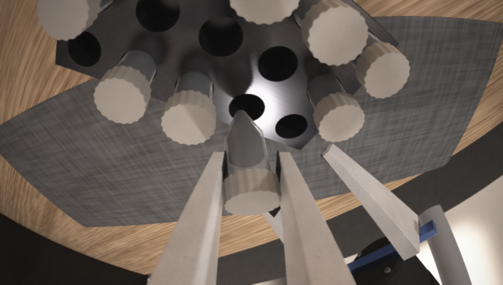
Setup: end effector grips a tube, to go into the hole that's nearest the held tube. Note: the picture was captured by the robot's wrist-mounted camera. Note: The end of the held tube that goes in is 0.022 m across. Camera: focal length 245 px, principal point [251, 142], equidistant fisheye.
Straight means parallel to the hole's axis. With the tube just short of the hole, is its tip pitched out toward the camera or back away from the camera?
Out toward the camera
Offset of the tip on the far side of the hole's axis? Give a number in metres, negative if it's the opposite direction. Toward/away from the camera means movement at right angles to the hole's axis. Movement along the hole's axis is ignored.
-0.0035
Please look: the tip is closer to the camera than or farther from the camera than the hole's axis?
Closer
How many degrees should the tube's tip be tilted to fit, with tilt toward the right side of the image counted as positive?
2°
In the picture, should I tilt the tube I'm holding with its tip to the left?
No
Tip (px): [240, 113]
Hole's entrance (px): [246, 108]
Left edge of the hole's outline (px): [228, 110]
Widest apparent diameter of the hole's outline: 37 px
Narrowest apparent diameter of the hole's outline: 29 px
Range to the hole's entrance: 15.8 cm
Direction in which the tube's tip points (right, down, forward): [-0.13, -0.77, 0.62]
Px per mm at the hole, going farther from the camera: 1.2
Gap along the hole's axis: 0.0080 m
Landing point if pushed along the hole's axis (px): [239, 105]
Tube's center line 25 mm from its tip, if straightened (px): [242, 142]
